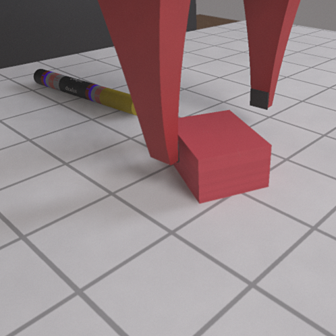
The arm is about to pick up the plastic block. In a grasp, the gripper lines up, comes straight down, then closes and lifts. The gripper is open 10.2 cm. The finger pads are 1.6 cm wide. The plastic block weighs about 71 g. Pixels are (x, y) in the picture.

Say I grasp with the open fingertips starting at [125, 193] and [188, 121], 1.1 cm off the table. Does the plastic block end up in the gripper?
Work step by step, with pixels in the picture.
Way in: clear.
The fingers overlap it by 1.8 cm from their tips.
They meet a corner or a slope.
That's too steep for friction to hold.
Answer: No
